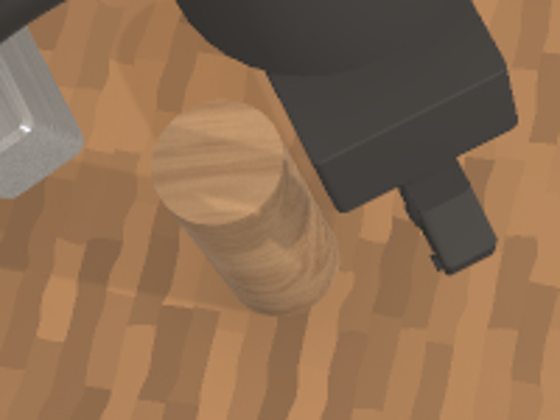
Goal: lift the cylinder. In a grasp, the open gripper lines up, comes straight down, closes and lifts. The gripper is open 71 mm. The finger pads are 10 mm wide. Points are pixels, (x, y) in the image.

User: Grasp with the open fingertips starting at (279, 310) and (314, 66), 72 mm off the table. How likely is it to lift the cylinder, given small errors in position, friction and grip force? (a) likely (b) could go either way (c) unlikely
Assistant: c
